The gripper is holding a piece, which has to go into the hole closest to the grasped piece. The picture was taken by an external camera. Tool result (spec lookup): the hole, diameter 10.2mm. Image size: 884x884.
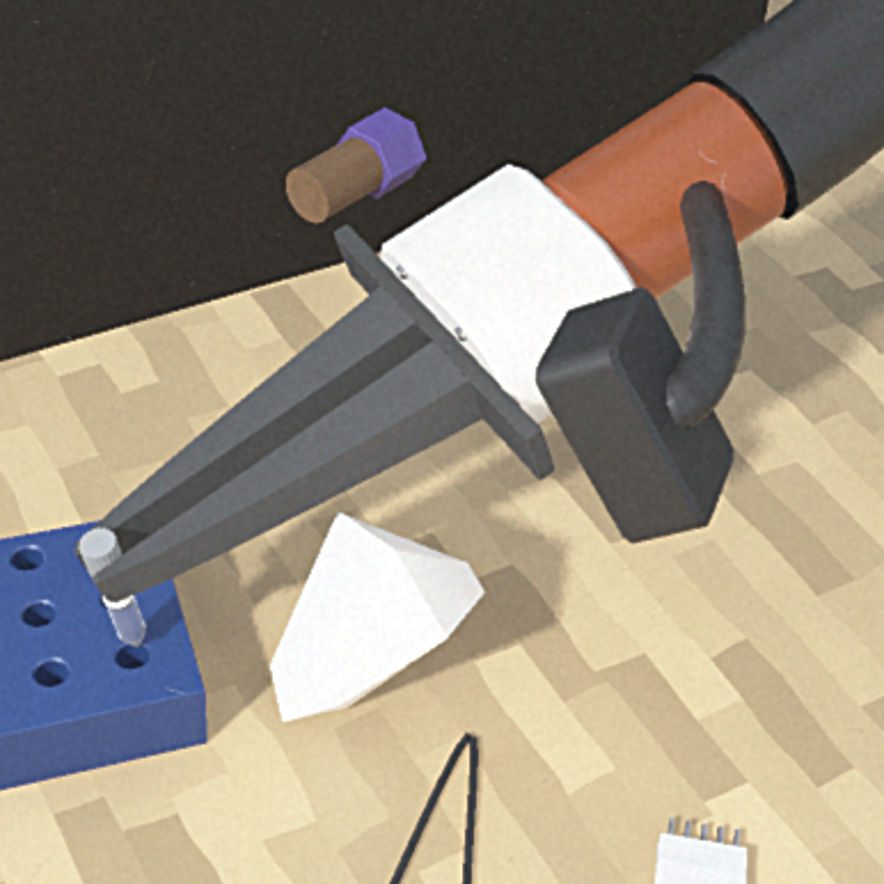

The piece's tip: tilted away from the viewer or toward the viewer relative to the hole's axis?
Away
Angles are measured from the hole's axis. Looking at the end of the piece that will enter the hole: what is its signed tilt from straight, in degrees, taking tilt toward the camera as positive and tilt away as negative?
-6.4°
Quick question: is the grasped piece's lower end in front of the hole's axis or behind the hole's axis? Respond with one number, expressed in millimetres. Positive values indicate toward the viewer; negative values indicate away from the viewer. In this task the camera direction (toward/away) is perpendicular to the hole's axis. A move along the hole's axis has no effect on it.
-3.9
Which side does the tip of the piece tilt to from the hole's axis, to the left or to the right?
Right
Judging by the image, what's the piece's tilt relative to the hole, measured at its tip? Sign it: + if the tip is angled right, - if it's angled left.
9.6°
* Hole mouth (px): (132, 654)
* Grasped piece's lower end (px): (137, 644)
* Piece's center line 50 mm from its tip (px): (100, 550)
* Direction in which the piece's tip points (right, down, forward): [0.06, 0.67, 0.74]
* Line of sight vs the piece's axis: 35.8 degrees
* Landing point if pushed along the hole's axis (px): (137, 644)
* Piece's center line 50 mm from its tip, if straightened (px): (128, 532)
